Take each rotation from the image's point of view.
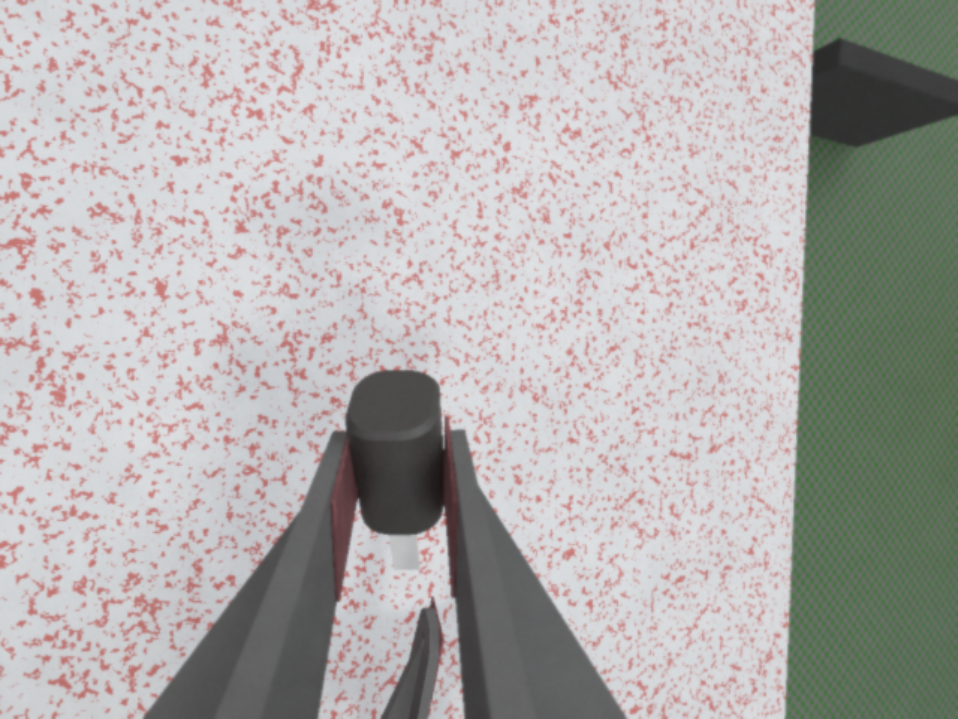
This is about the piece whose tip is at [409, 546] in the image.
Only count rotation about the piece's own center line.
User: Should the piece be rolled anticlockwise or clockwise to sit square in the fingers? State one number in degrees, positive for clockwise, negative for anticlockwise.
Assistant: -5
